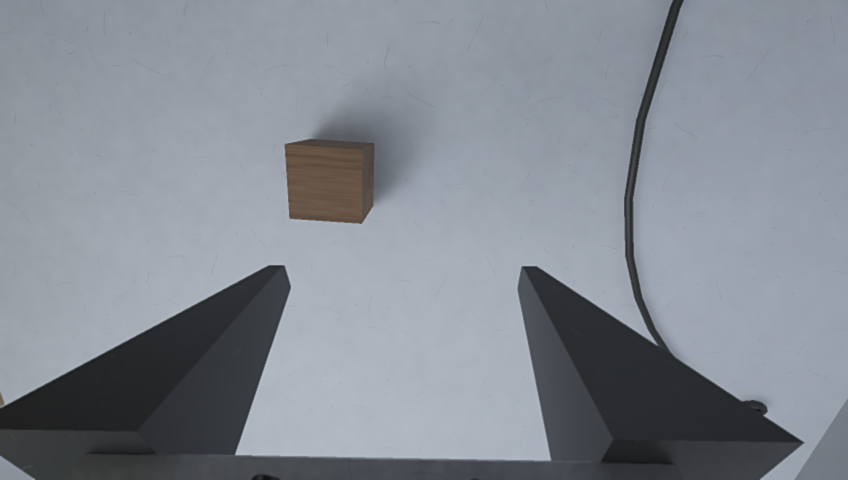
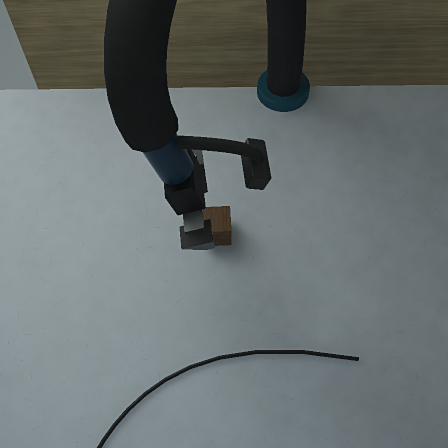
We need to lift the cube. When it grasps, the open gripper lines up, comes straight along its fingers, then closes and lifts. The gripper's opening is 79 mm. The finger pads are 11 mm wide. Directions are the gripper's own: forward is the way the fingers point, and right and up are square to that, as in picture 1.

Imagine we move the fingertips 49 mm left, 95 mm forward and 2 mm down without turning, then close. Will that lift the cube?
Yes.

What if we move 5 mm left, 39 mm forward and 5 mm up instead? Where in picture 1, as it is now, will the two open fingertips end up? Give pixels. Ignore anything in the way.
(304, 207) and (490, 207)

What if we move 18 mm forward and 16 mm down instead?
(311, 276) and (504, 277)

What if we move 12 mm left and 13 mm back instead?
(237, 301) and (489, 303)
